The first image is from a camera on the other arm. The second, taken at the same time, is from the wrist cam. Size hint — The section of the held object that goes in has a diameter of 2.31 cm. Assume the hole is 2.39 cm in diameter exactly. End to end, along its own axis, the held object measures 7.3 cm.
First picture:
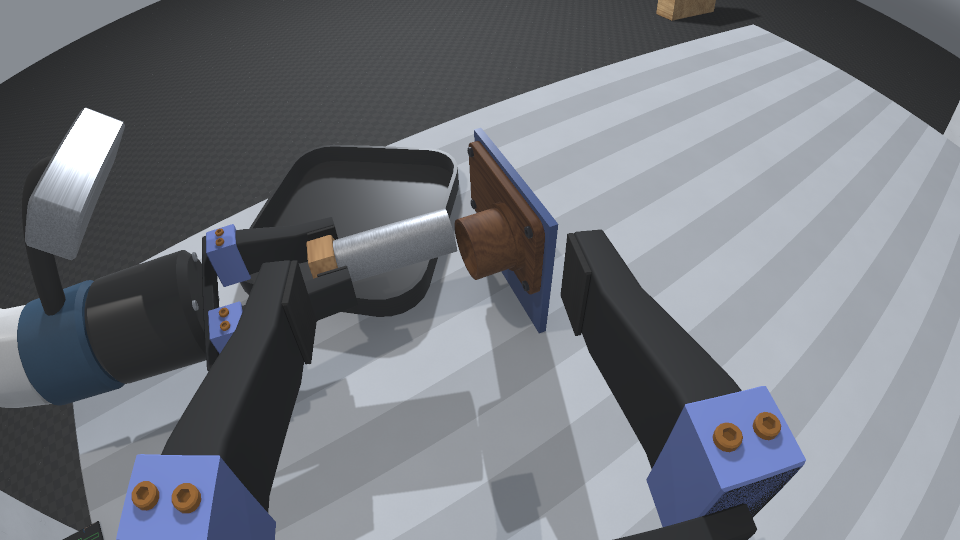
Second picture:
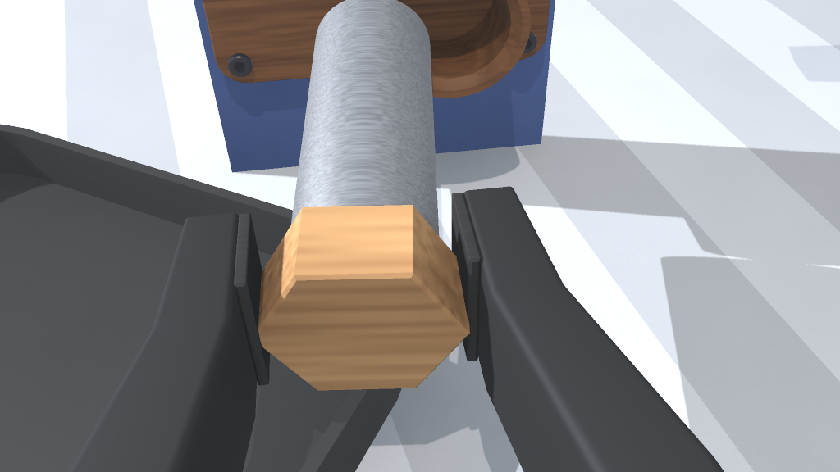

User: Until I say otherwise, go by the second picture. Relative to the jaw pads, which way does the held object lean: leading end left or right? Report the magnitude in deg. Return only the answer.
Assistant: right, 6°
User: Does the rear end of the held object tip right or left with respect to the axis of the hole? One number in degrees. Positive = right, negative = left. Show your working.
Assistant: Leading end at (372, 46)
50 mm back along its center line: (365, 222)
If it were straight, that would be at (399, 205)
The difference has a component of 38.4 px left
At about 6.34 px/mm, that's 38.4 / 6.34 = 6.1 mm
Its rear end leans asin(6.1 / 50) = 7° that way, so its leading end points right
Answer: -7
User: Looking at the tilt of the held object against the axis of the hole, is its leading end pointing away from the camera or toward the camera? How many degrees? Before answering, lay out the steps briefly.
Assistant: Leading end at (372, 46)
50 mm back along its center line: (365, 222)
If it were straight, that would be at (399, 205)
The difference has a component of 10.7 px away from the camera
At about 4.85 px/mm, that's 10.7 / 4.85 = 2.2 mm
Its rear end leans asin(2.2 / 50) = 3° that way, so its leading end points toward the camera
Answer: toward, 3°
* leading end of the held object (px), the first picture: (450, 229)
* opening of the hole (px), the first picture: (466, 249)
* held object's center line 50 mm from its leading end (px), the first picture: (357, 257)
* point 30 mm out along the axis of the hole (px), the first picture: (408, 268)
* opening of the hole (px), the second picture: (455, 32)
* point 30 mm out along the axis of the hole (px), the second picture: (482, 113)
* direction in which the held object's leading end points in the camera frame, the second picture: [-0.02, -0.72, 0.70]
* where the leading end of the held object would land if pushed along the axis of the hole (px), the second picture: (372, 42)
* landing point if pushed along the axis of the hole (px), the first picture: (453, 228)
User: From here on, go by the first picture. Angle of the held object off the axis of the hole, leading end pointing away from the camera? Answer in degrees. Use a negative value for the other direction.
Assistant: -7
